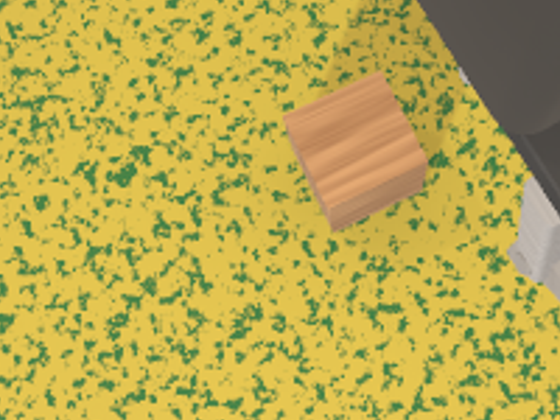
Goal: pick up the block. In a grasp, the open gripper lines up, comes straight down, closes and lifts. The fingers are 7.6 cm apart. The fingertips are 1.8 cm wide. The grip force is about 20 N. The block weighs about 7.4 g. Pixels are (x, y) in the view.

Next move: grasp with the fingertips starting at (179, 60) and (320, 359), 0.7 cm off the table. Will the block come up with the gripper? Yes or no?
No
